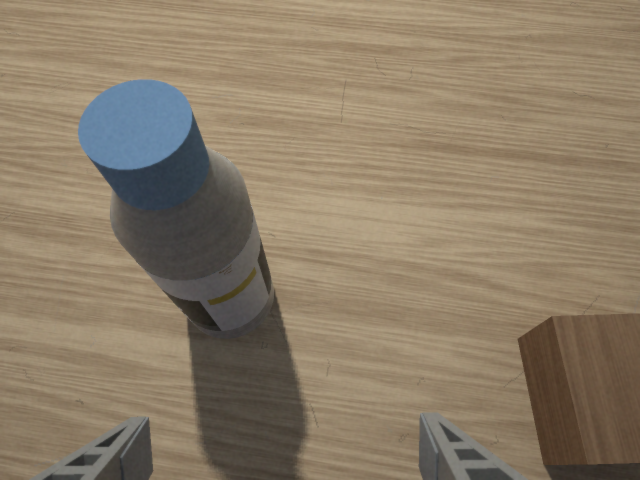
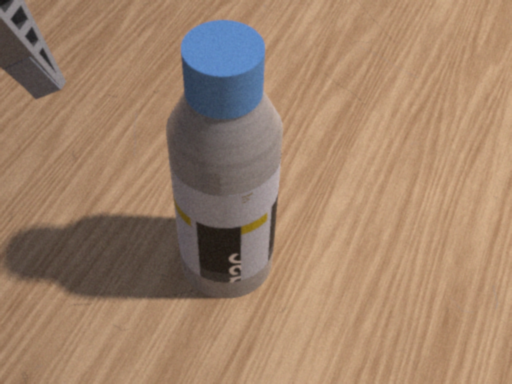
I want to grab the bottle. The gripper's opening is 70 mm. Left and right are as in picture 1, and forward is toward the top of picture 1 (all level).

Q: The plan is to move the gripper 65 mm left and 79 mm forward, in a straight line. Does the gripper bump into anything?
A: Yes.
